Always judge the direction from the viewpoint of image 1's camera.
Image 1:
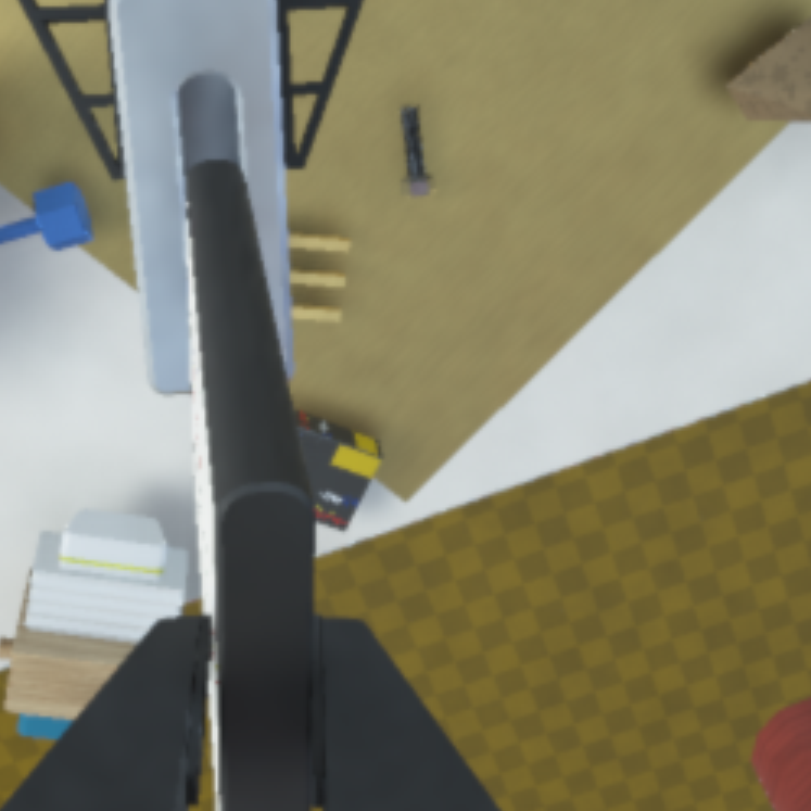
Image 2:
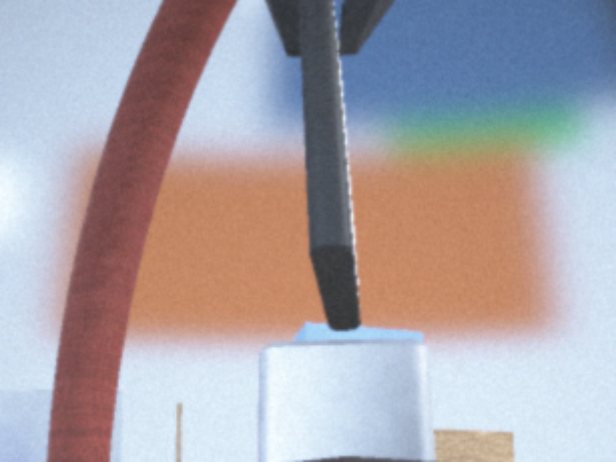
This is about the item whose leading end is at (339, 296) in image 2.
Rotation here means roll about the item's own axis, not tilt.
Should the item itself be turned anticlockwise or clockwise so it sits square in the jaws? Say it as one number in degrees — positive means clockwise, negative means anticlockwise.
0
